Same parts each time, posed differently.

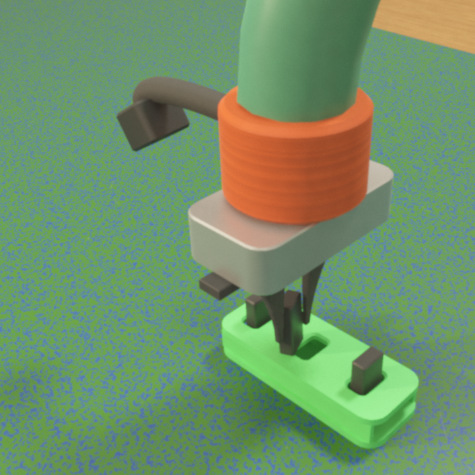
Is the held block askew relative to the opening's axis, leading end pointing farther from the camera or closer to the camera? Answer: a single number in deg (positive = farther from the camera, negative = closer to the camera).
-2
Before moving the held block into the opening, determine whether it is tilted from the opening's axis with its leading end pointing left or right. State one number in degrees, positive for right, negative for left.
3
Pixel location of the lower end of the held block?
[291, 346]
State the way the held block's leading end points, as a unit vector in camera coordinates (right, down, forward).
[0.09, 0.85, 0.52]

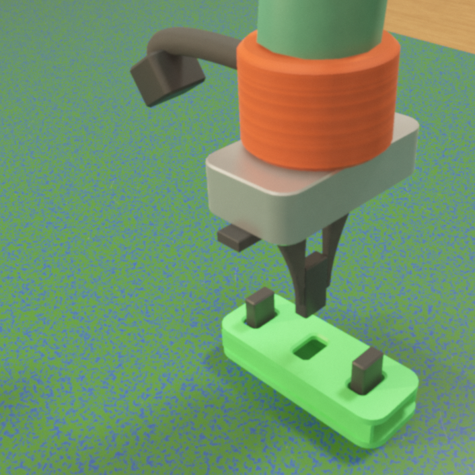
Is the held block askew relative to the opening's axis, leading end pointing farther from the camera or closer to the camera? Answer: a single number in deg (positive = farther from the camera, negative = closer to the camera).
0
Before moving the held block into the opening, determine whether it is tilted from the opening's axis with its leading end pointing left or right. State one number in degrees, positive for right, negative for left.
0
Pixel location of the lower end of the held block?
[310, 309]
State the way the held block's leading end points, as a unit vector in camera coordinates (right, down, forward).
[0.05, 0.84, 0.54]

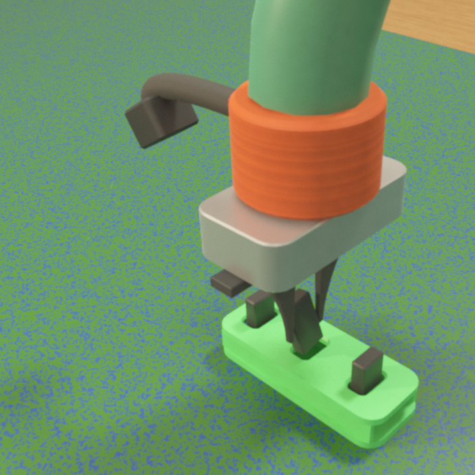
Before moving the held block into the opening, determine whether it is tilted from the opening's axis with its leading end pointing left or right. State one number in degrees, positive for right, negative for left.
15
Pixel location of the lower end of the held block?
[309, 343]
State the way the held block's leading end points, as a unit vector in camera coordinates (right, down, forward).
[0.31, 0.80, 0.51]

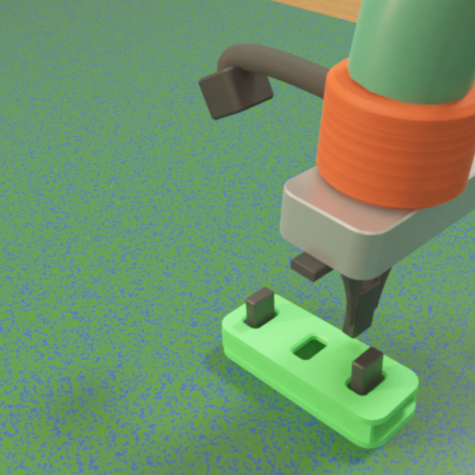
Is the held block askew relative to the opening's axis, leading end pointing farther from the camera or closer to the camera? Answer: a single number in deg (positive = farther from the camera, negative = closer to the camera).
2
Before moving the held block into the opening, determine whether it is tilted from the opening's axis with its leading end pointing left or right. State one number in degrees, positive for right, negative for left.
-5
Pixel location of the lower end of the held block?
[356, 329]
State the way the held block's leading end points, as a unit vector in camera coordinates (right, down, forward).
[-0.03, 0.81, 0.59]

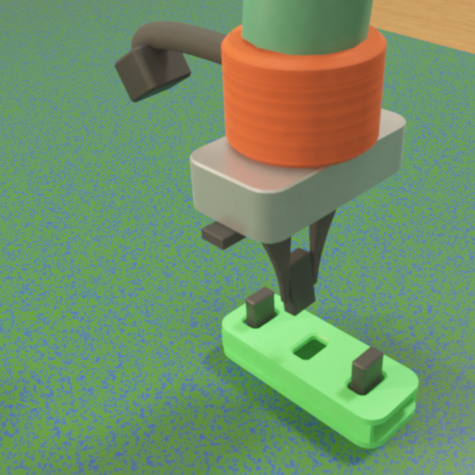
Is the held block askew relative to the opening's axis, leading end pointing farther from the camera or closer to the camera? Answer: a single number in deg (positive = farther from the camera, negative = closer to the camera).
1
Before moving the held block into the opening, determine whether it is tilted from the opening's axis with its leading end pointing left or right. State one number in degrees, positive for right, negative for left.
6
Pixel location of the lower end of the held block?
[300, 306]
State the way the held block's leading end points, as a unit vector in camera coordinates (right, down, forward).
[0.16, 0.83, 0.54]

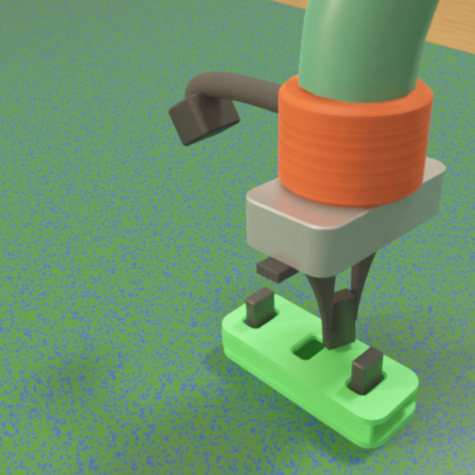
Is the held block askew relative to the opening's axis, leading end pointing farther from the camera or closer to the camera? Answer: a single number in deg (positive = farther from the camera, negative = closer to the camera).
0
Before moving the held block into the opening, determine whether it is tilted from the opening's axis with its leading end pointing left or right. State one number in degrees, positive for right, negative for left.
4
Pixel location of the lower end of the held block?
[339, 342]
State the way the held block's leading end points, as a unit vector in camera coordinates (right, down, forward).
[0.12, 0.84, 0.53]

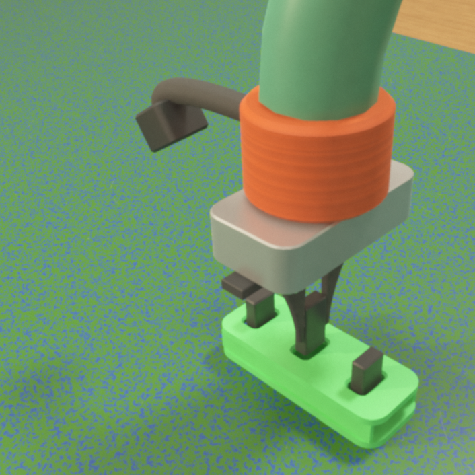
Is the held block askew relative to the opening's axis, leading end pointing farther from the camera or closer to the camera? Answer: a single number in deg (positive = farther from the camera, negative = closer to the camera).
0
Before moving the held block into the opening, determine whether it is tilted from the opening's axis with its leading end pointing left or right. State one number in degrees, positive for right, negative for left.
0
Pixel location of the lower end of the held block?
[310, 345]
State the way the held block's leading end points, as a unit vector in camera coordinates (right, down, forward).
[0.05, 0.84, 0.54]

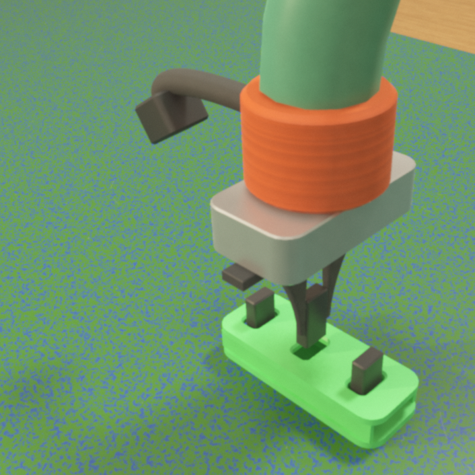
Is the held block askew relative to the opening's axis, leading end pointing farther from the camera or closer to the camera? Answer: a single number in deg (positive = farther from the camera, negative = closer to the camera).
0
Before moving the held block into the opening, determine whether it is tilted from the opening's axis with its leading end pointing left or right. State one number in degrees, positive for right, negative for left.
0
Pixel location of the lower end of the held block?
[311, 338]
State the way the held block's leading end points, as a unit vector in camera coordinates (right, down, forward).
[0.05, 0.84, 0.55]
